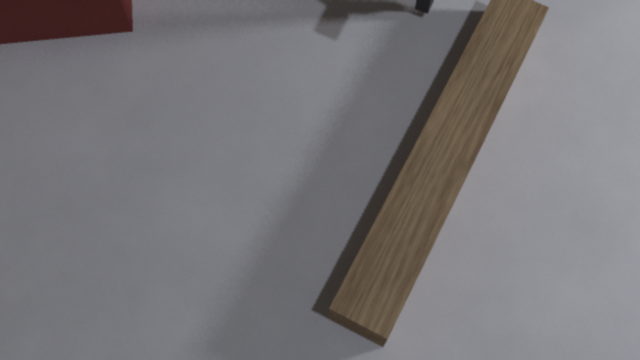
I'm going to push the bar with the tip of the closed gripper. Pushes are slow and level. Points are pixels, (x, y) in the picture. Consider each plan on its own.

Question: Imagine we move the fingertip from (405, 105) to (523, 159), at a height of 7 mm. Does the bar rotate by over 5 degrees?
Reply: Yes

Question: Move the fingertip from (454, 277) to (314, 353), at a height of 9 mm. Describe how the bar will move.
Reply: It slides, and turns clockwise by about 10° (seen from above).

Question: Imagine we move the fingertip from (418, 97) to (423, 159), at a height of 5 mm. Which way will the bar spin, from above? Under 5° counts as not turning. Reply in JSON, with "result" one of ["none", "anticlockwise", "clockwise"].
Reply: {"result": "none"}

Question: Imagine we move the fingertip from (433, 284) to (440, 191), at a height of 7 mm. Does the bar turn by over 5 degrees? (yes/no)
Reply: yes

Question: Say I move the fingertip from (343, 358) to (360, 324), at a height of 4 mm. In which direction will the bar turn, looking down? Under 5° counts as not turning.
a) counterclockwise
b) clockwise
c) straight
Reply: c
